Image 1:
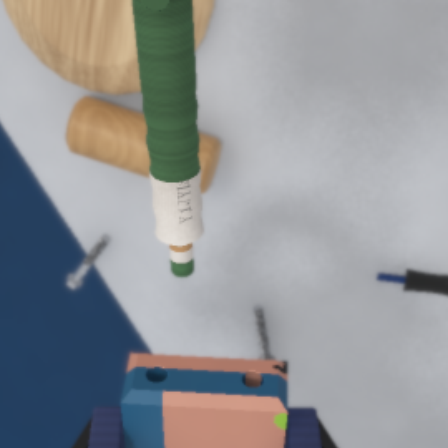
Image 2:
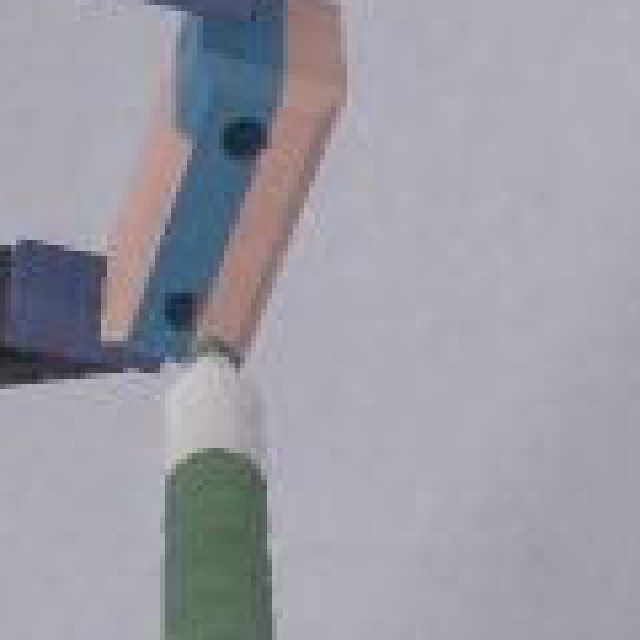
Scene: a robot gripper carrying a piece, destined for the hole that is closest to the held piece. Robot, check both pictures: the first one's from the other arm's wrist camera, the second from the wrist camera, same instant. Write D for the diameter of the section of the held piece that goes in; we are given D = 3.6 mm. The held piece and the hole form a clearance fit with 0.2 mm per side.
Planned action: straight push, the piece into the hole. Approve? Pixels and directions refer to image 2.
No. Swing the piece's rear end 2° away from the camera, pivoting on its tip. Move the piece 3 mm right and 5 mm towards the camera. Then guide it straight in.
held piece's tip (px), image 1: (182, 270)
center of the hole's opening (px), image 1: (156, 374)
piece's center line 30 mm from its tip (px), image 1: (168, 88)
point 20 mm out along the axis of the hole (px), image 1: (151, 289)
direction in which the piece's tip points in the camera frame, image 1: [0.05, 0.71, 0.70]
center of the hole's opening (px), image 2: (245, 141)
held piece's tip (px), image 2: (213, 356)
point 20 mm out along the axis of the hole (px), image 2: (246, 268)
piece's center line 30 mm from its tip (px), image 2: (217, 593)
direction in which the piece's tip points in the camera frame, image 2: [0.00, -0.60, 0.80]
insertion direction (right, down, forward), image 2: [0.01, -0.63, 0.78]
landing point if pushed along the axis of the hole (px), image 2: (215, 192)
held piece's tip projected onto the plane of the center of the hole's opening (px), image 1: (185, 379)
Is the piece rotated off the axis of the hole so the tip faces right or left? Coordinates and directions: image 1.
right
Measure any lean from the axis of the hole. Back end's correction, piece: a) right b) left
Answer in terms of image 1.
a
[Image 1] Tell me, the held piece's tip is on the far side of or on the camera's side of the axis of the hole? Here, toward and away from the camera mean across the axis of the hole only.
camera's side
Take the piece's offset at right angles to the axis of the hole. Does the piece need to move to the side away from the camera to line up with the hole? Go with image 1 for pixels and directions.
Yes
